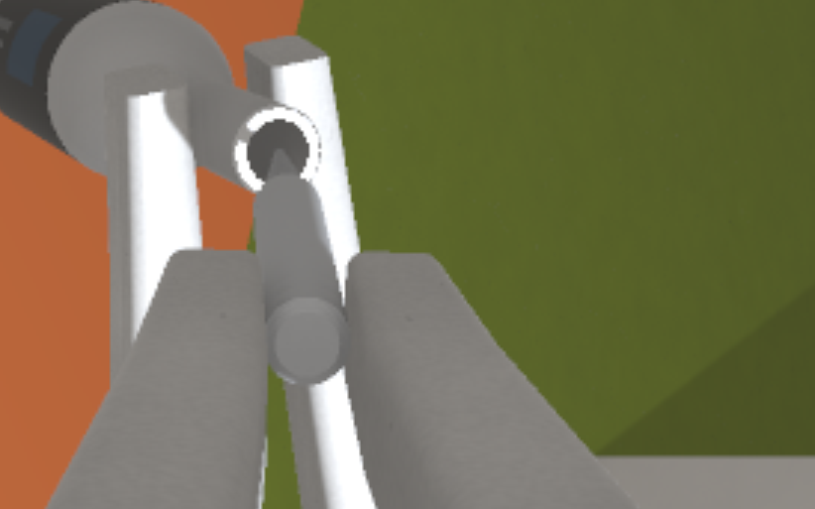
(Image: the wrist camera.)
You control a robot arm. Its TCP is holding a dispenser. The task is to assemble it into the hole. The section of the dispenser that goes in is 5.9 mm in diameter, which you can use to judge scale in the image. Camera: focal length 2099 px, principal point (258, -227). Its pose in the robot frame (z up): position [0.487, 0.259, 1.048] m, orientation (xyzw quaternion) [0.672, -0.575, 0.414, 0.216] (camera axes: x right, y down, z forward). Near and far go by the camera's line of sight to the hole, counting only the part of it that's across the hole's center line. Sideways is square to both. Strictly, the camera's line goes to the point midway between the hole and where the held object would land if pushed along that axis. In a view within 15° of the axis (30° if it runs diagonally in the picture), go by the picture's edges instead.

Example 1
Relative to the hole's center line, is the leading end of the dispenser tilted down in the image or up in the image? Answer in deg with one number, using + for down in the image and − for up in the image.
-9
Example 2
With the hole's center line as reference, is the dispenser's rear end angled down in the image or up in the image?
down
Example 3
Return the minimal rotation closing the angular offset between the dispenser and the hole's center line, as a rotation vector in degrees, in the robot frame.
[16, 6, 1]
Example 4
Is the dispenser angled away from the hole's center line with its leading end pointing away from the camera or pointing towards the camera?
away
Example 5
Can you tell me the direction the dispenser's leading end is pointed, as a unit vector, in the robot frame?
[0.32, -0.75, -0.58]
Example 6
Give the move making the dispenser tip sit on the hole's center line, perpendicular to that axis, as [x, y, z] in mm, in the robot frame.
[0.0, -0.1, 0.1]
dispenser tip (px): (279, 153)
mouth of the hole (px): (278, 152)
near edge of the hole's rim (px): (249, 139)
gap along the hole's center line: 0.7 mm
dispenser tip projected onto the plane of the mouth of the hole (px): (277, 152)
